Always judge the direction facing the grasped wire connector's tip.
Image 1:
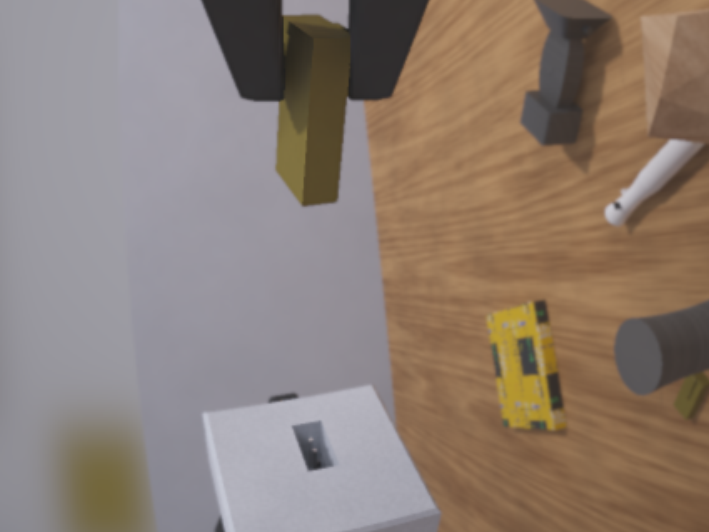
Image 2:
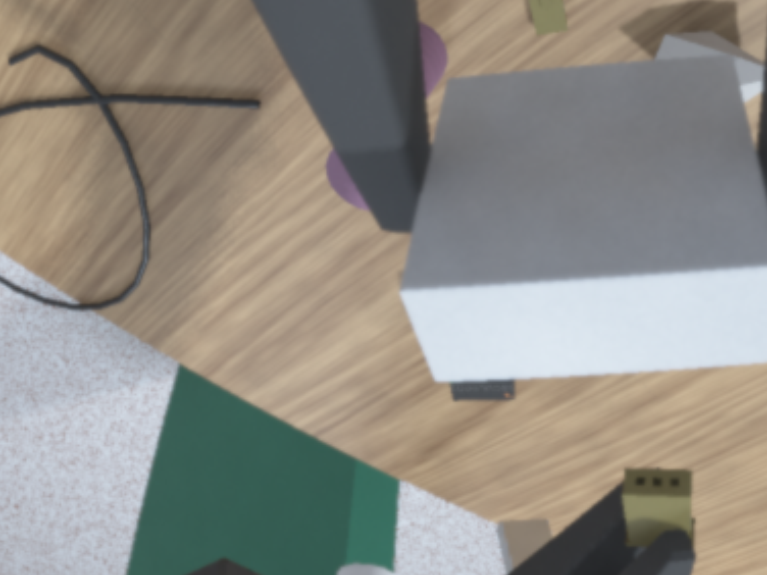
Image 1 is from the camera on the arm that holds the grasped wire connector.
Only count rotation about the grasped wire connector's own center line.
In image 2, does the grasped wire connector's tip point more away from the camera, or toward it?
Toward
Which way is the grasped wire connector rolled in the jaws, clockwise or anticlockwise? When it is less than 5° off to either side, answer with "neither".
Clockwise
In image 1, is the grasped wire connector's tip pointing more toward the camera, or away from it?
Away
